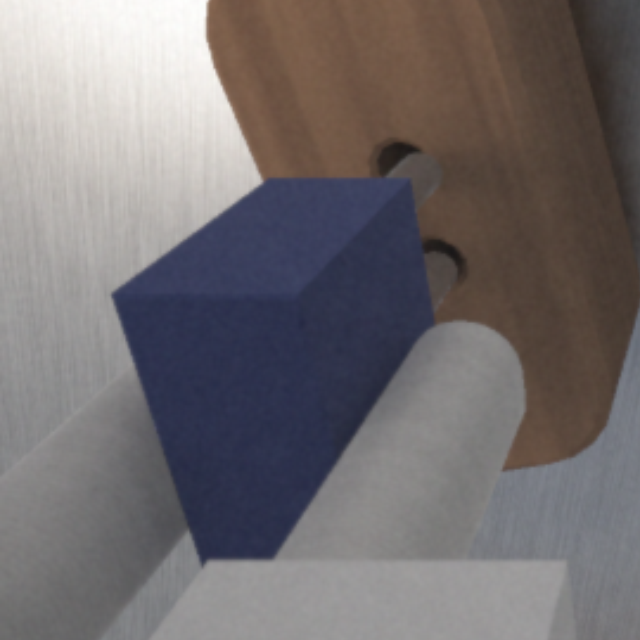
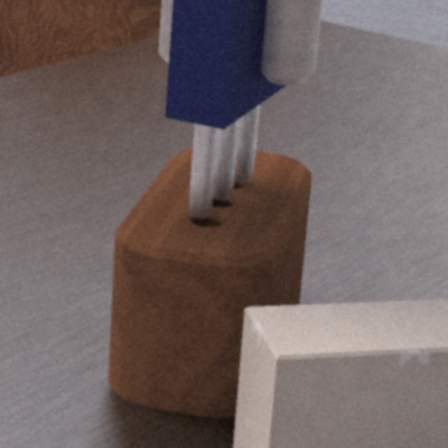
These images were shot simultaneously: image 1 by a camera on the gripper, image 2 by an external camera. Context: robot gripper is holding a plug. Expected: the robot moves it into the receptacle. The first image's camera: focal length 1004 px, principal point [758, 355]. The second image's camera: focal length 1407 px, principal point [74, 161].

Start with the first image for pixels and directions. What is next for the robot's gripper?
Turn the plug 11° counterclockwise, as seen from its tail end. Then push it straight in.

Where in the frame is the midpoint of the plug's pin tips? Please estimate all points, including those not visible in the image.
[437, 270]

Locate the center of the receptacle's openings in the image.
[436, 265]

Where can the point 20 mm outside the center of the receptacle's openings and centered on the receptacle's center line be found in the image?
[378, 340]

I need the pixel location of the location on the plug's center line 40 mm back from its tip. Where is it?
[303, 458]

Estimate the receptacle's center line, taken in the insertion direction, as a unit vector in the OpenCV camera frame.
[0.01, -0.46, 0.89]

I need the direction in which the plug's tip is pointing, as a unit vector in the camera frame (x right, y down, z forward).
[0.00, -0.47, 0.88]

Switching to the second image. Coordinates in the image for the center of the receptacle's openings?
[219, 201]

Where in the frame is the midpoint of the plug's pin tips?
[221, 196]

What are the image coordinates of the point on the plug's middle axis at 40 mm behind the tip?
[236, 15]

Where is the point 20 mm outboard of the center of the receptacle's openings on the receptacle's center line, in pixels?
[225, 113]

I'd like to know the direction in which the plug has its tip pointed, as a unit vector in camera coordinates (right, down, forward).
[-0.04, 0.94, 0.35]

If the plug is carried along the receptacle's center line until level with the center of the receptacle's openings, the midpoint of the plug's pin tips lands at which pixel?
[221, 201]

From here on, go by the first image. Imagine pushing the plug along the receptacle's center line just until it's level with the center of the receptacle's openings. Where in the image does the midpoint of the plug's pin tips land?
[440, 266]
